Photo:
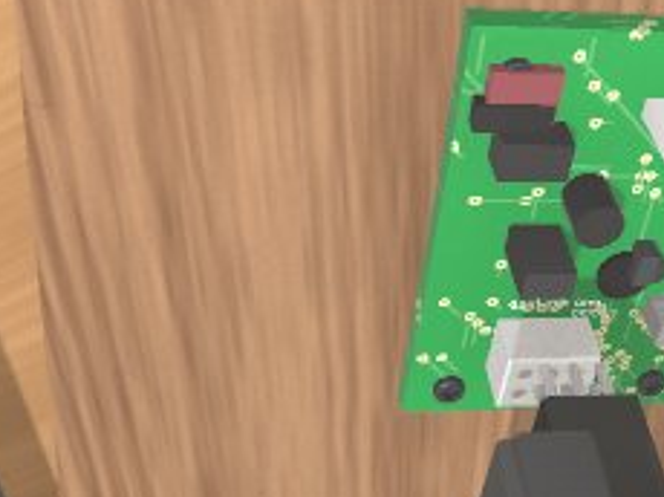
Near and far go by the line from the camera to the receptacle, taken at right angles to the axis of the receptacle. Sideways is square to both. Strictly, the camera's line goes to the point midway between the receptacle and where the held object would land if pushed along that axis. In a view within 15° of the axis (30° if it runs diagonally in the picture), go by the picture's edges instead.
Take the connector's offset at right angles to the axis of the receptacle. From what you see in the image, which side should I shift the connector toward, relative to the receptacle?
The left

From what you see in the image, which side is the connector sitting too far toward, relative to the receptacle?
The right

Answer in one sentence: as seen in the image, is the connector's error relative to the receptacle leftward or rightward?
Its error is rightward.

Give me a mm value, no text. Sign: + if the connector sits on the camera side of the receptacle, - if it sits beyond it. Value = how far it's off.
6.5

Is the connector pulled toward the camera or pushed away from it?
pulled
